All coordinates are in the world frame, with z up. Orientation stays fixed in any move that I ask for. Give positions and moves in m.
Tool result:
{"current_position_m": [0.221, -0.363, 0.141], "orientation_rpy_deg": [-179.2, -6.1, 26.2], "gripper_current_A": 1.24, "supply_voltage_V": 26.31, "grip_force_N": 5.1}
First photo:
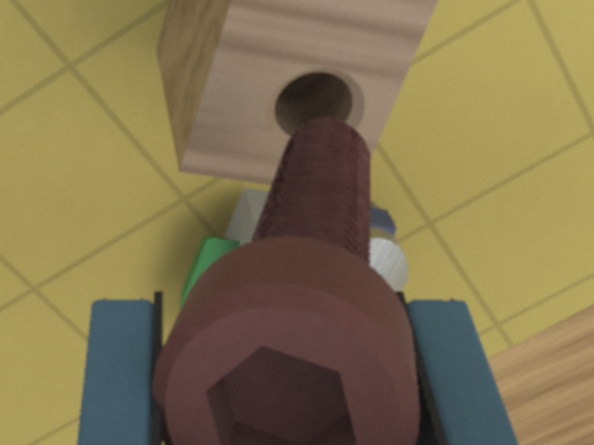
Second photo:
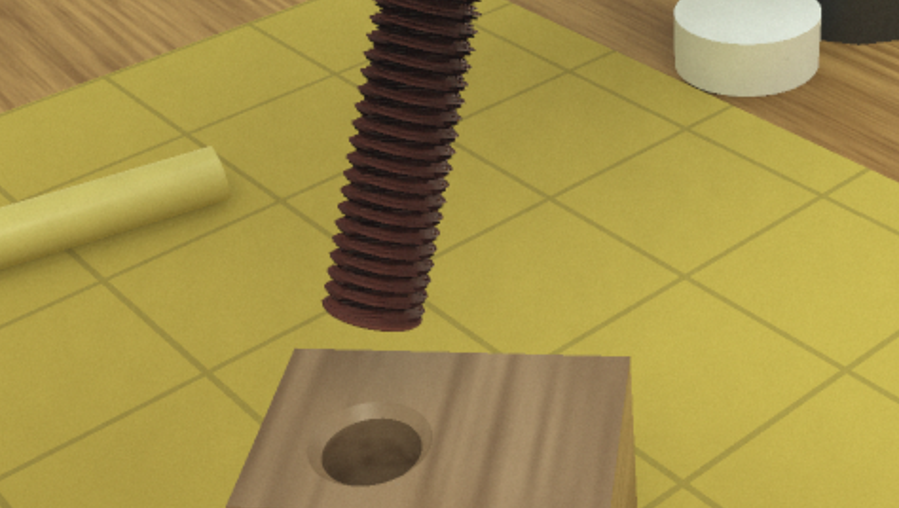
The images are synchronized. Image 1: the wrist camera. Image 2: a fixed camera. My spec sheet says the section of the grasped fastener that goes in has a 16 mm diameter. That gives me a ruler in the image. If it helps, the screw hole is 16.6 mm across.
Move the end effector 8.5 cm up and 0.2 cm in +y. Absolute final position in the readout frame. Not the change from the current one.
[0.221, -0.361, 0.226]
